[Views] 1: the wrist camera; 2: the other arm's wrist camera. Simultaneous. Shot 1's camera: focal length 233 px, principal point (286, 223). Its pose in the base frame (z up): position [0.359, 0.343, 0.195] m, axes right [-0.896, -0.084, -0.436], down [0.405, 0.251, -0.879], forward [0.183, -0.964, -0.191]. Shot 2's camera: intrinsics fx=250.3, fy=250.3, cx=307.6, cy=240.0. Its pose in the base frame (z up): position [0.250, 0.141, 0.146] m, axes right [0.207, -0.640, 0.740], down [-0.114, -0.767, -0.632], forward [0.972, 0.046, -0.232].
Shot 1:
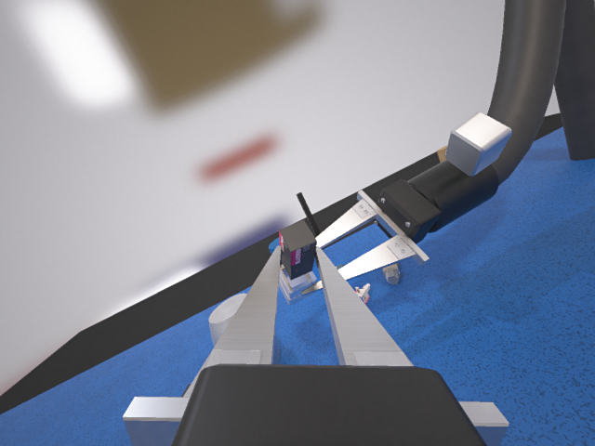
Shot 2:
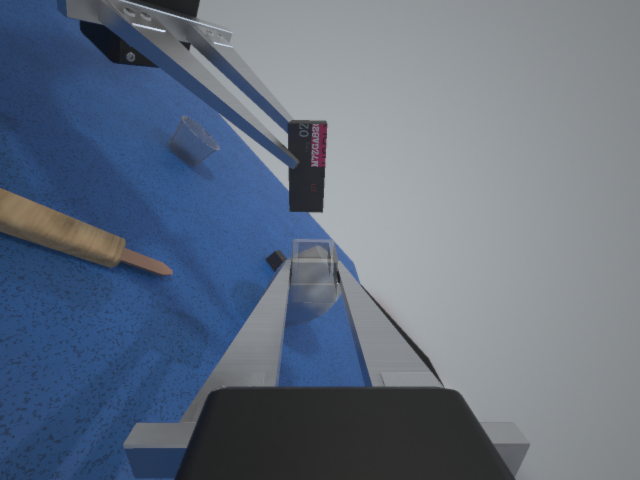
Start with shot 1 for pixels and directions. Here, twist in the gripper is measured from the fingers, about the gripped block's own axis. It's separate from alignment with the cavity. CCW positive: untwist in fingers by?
-25°
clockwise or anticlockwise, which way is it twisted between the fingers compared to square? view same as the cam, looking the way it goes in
anticlockwise
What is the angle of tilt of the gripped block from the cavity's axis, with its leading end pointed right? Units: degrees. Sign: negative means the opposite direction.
0
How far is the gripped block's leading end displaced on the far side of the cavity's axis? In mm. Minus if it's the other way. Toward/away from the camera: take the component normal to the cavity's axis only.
-6.0
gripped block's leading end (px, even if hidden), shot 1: (296, 265)
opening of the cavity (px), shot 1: (296, 273)
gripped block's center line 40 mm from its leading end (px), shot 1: (297, 240)
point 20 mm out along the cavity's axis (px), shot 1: (296, 264)
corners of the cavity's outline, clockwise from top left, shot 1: (281, 269), (300, 260), (311, 277), (291, 287)
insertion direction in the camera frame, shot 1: [0.02, 0.59, 0.81]
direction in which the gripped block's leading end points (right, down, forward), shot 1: [0.02, 0.59, 0.81]
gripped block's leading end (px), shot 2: (306, 206)
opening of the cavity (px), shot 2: (314, 249)
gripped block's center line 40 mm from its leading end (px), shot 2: (308, 135)
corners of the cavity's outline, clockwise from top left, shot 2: (298, 242), (328, 242), (331, 258), (297, 258)
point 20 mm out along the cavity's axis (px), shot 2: (314, 222)
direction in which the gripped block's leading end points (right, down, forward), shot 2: [-0.02, 0.87, 0.49]
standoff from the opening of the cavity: 29.2 mm
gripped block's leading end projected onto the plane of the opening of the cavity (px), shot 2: (306, 247)
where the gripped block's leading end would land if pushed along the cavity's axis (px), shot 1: (295, 279)
